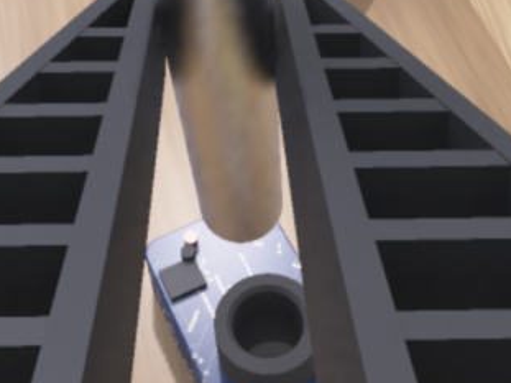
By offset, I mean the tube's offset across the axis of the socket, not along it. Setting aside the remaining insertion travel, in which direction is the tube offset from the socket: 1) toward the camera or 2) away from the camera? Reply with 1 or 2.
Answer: 2
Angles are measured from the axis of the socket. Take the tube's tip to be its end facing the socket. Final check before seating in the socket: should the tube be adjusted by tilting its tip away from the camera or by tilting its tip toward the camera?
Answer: It should be adjusted by tilting its tip 9.1° toward the camera.
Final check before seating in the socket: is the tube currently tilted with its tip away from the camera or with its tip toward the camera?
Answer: It is tilted with its tip 9.1° away from the camera.
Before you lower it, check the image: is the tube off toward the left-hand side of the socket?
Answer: Yes
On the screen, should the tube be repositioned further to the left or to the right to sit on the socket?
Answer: It should be repositioned further to the right.
